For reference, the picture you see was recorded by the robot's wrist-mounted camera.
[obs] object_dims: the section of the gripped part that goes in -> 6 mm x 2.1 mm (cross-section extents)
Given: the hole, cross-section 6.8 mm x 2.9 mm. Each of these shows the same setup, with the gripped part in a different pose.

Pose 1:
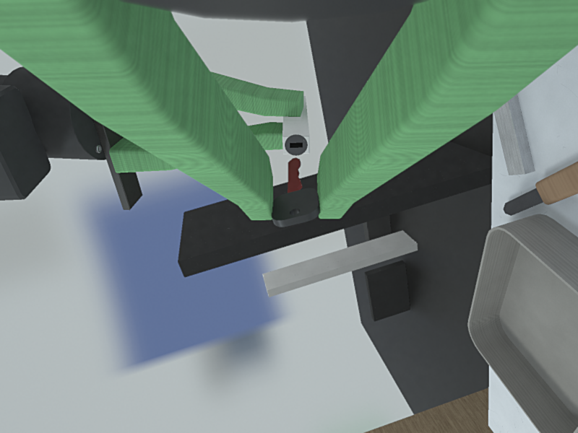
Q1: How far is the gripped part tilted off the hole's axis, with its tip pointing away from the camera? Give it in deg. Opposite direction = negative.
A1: 0.6
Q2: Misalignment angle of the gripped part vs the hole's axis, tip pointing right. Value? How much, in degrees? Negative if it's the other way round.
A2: 0.0
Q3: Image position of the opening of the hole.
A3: (296, 145)
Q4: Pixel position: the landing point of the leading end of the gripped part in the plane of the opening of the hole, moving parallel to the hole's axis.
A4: (294, 143)
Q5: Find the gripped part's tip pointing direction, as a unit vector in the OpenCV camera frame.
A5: [0.00, -0.57, 0.82]

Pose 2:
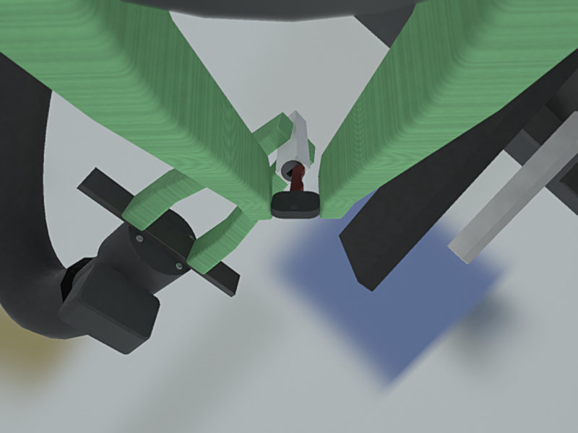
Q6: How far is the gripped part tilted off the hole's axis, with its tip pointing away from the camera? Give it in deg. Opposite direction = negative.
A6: 7.0
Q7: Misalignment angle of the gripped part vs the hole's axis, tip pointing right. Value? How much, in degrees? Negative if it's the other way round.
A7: 3.0
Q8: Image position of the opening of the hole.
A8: (293, 171)
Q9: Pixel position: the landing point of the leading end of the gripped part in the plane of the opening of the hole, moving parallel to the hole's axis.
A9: (299, 166)
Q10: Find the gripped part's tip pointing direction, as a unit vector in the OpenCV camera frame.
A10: [0.06, -0.46, 0.88]

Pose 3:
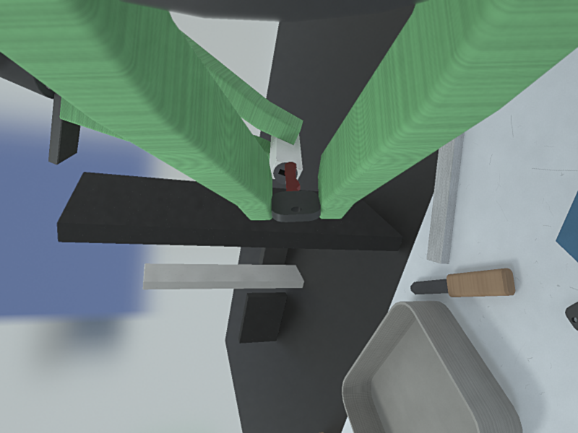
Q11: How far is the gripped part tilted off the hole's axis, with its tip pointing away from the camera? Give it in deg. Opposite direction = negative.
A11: 2.1
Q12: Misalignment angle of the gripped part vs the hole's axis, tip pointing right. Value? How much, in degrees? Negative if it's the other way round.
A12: -1.7
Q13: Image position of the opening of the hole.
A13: (285, 173)
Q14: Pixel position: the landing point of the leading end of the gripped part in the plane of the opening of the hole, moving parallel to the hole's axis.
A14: (290, 163)
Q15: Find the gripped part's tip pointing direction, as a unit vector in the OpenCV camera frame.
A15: [-0.04, -0.52, 0.86]
